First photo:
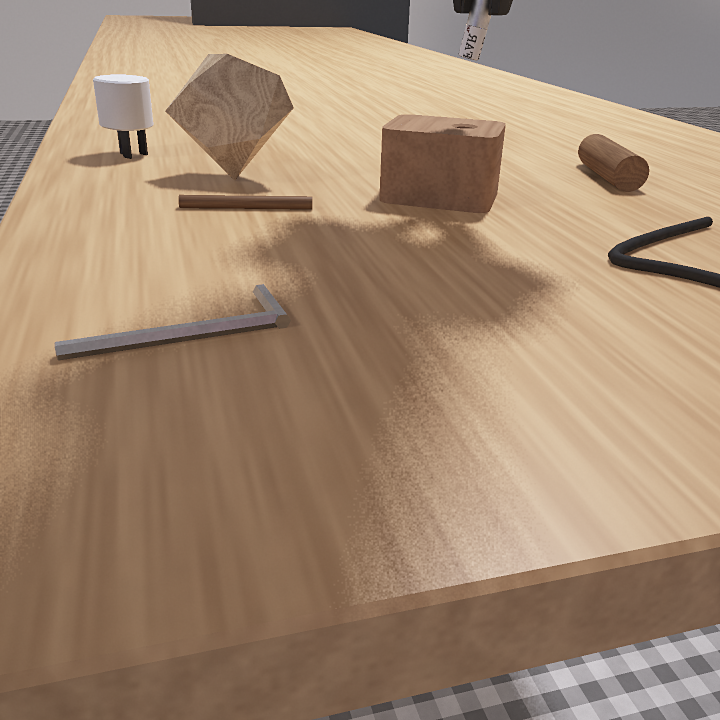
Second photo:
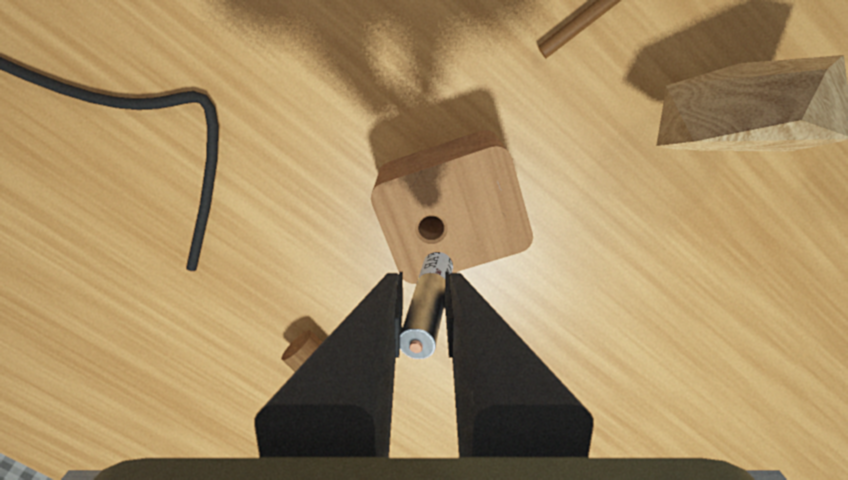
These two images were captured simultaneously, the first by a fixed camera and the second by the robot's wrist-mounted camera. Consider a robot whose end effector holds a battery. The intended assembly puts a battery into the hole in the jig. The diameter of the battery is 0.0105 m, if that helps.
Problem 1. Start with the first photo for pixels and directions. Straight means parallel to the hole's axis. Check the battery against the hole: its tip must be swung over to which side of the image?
Right

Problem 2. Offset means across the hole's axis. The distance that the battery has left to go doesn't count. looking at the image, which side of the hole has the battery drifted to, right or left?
left

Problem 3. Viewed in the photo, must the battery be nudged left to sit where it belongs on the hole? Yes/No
No

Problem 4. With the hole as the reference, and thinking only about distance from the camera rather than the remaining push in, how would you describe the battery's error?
Further from the camera than the target

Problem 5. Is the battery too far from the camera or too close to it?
Too far from the camera, by 2 mm.
